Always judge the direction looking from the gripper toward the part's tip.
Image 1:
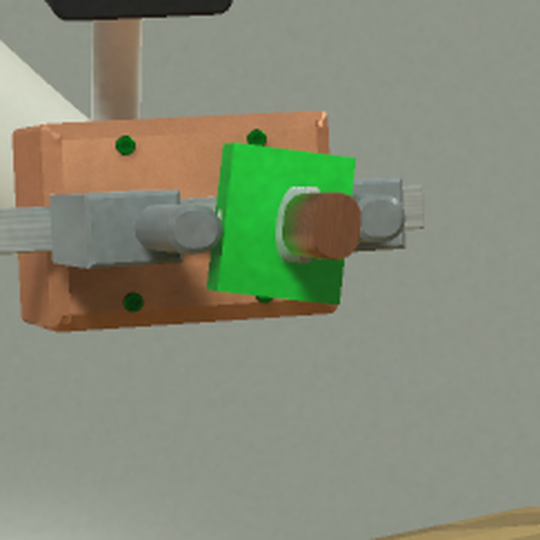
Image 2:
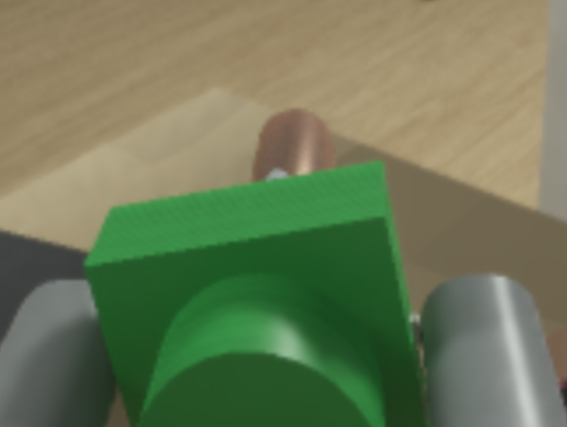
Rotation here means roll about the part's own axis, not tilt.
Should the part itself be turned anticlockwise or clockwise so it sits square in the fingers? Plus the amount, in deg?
Clockwise, 10 deg
